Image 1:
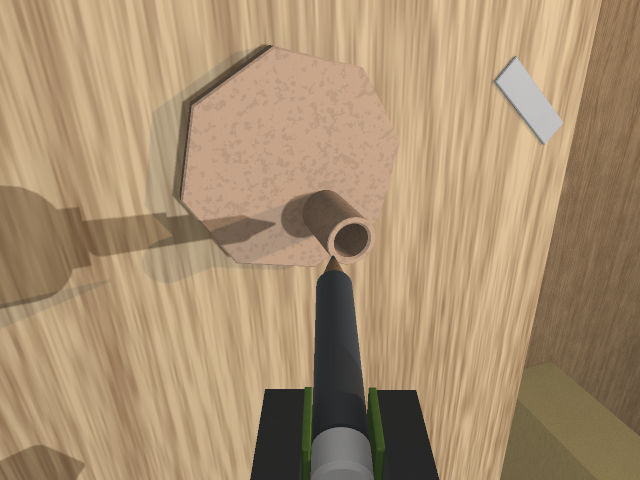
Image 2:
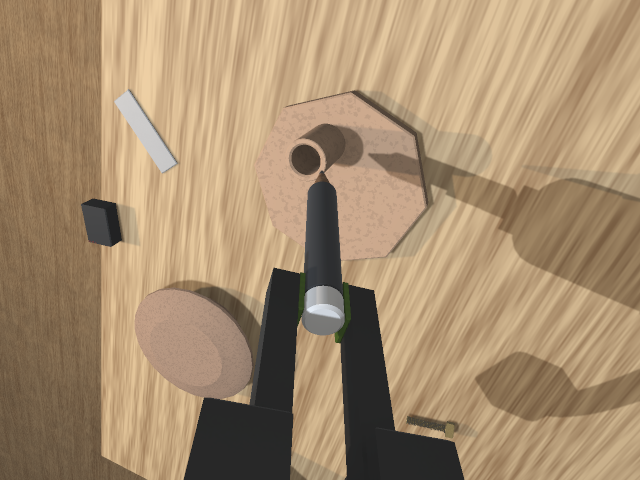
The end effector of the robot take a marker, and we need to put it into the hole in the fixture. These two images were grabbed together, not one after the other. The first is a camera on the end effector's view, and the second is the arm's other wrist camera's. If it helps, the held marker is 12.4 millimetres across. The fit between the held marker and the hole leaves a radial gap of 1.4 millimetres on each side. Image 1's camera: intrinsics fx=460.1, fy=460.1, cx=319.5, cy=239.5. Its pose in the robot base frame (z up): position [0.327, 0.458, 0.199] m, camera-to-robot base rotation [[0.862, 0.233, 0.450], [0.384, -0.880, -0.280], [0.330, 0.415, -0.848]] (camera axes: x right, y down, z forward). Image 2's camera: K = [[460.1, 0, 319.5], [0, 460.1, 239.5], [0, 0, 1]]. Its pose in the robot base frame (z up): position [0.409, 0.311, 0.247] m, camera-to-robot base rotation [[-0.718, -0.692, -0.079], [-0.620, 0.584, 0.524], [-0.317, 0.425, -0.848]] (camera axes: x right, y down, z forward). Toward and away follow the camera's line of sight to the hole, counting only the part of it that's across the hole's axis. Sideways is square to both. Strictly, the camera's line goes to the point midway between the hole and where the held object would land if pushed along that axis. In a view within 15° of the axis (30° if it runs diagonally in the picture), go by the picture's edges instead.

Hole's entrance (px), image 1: (352, 241)
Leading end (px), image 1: (333, 256)
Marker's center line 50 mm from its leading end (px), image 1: (336, 333)
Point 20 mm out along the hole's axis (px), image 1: (372, 264)
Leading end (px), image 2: (321, 171)
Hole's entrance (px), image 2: (305, 160)
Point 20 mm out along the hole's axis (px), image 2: (289, 173)
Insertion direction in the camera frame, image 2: [0.32, -0.42, 0.85]
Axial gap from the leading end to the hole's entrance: 0.75 cm
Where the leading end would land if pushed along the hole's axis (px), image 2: (326, 166)
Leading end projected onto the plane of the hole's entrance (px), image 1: (326, 248)
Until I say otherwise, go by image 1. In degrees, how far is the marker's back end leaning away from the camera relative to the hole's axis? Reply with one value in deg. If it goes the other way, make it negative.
-13
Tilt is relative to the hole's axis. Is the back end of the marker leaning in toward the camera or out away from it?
toward
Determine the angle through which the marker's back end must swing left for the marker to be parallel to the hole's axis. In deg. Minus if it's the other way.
-15
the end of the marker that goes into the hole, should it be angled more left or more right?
left
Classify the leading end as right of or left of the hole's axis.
Left
